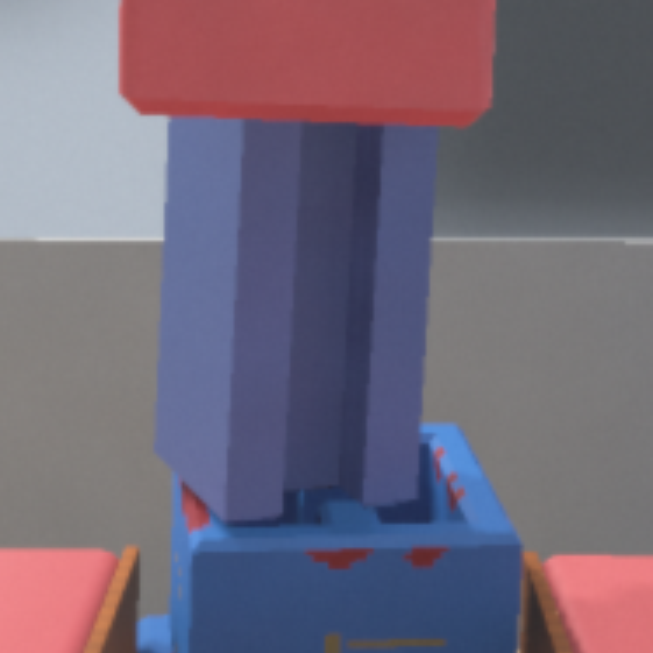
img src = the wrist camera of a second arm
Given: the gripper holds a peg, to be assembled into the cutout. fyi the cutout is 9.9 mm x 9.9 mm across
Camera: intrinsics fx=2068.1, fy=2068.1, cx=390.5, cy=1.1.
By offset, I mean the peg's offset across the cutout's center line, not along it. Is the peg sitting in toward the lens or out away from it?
in
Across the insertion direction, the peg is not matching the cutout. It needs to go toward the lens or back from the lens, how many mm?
Back from the lens, 1 mm.
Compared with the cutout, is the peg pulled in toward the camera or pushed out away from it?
Pulled in
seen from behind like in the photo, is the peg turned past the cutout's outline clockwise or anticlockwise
anticlockwise
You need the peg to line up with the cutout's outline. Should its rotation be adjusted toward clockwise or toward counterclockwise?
It should be adjusted toward clockwise.
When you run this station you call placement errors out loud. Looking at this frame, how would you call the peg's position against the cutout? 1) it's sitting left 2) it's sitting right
1
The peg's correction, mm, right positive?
2 mm
